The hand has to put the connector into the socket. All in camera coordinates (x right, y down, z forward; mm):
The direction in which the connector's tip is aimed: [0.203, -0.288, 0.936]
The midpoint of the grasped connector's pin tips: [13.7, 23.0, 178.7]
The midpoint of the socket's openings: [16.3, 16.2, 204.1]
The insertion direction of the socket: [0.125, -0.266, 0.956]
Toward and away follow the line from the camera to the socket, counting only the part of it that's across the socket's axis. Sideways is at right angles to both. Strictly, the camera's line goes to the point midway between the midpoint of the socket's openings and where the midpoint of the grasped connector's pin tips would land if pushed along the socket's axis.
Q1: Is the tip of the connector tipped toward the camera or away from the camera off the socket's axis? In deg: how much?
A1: toward, 2.0°
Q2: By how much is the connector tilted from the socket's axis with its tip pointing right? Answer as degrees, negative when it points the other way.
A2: 4.4
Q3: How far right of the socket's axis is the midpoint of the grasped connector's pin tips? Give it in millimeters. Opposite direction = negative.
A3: 0.6
